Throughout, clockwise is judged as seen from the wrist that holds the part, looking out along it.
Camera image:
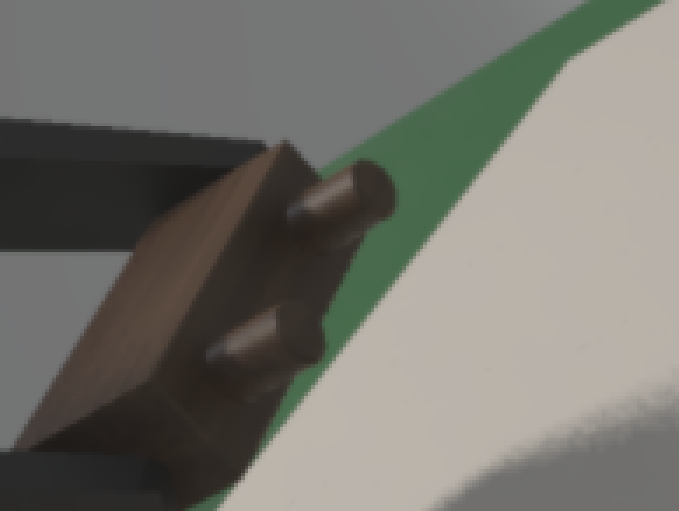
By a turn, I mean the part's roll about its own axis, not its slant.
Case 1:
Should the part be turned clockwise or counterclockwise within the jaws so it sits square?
clockwise
